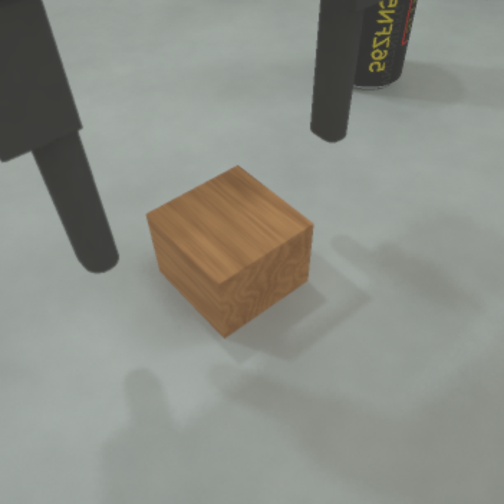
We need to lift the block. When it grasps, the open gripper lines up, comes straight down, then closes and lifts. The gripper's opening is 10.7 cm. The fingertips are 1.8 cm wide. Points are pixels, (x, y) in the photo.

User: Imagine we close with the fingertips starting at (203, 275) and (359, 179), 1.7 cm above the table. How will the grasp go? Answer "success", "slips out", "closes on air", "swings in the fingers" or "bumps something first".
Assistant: bumps something first
